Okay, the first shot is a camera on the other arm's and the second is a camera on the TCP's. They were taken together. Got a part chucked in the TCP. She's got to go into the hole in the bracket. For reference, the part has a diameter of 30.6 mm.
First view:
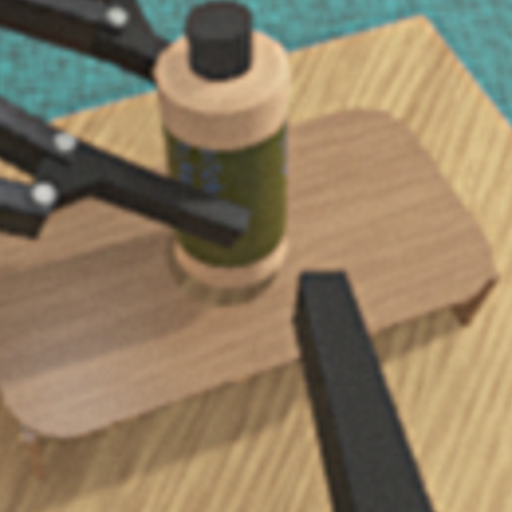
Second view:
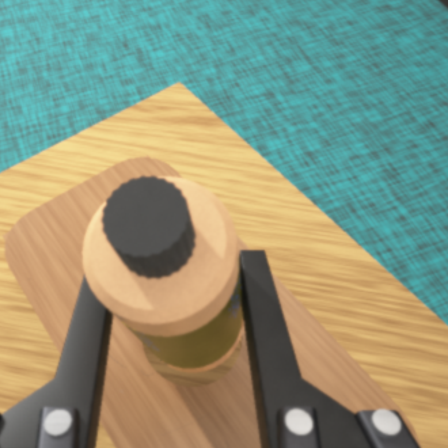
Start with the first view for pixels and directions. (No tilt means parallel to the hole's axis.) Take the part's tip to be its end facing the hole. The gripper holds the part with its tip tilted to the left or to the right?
The tip is tilted to the right.
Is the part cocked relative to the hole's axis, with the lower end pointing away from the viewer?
no
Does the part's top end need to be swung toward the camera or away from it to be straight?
The top end needs to be swung toward the camera.
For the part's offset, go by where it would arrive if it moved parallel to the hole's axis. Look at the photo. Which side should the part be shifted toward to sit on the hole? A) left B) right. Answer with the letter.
A
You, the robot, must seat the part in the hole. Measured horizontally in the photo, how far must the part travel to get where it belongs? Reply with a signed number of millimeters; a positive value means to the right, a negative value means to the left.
-1.9 mm
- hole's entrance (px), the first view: (222, 256)
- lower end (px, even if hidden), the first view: (230, 248)
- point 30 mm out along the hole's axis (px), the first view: (231, 197)
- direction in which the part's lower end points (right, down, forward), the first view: [0.11, 0.71, 0.69]
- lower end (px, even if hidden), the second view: (193, 321)
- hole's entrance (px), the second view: (191, 334)
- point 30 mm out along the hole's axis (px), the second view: (193, 295)
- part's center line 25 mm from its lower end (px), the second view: (183, 299)
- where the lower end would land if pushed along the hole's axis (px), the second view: (193, 328)
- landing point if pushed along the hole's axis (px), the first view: (228, 259)
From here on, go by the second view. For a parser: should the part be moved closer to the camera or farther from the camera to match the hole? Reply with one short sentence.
It should be moved closer to the camera.
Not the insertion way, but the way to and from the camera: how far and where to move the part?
2.0 mm closer to the camera
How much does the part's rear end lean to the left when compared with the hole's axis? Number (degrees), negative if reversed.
+7
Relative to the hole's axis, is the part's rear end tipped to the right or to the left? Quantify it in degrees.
left, 7 degrees
